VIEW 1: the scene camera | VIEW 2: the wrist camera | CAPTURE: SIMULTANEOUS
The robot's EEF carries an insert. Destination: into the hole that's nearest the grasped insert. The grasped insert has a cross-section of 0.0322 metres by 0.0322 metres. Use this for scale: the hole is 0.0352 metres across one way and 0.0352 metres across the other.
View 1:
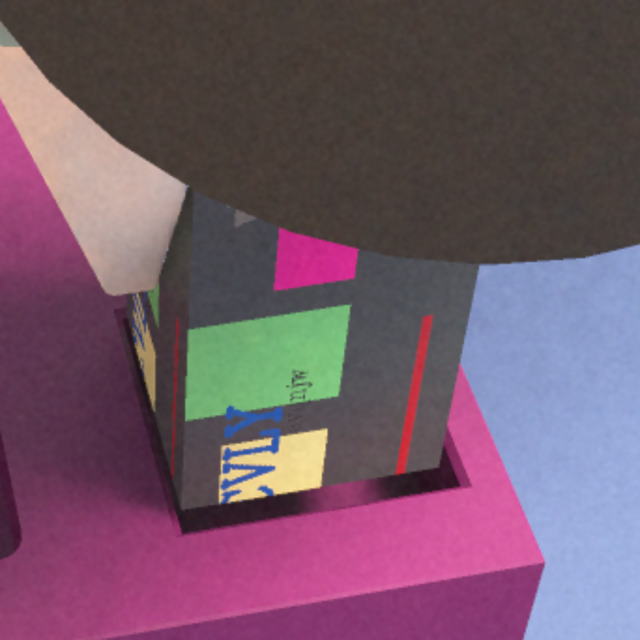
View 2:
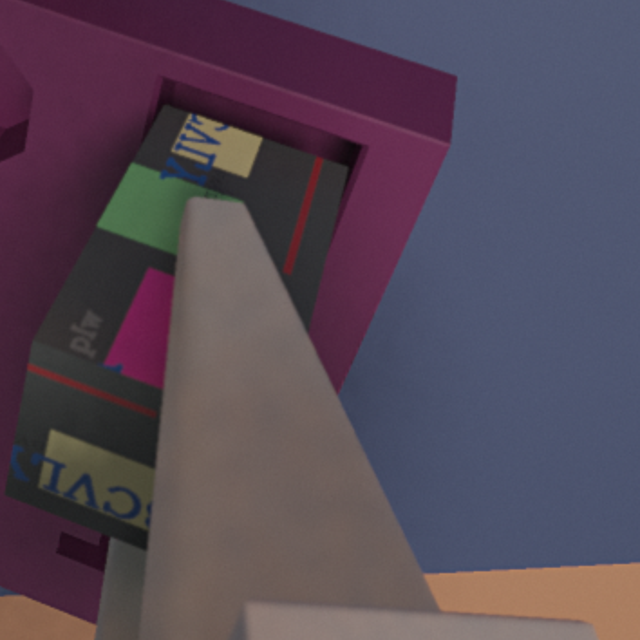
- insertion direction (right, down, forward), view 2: [0.26, -0.50, 0.83]
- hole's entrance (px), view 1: [285, 394]
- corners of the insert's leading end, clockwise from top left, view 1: [126, 312], [362, 275], [438, 467], [181, 510]
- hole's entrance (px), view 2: [236, 193]
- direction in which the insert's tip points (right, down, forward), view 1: [0.03, 0.68, 0.73]
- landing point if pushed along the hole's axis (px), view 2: [235, 200]
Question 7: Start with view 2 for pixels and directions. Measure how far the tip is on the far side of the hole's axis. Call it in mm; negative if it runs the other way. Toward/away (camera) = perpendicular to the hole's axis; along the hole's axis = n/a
+1.3
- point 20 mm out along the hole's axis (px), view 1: [295, 290]
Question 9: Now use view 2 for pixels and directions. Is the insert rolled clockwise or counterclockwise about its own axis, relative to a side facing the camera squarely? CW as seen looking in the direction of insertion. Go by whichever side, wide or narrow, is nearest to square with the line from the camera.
counterclockwise
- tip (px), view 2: [233, 207]
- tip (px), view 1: [276, 386]
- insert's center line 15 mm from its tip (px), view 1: [283, 309]
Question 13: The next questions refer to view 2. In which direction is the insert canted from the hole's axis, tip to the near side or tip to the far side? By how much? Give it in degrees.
0 degrees
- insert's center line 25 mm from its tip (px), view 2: [195, 303]
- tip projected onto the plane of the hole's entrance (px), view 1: [275, 397]
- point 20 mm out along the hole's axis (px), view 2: [207, 266]
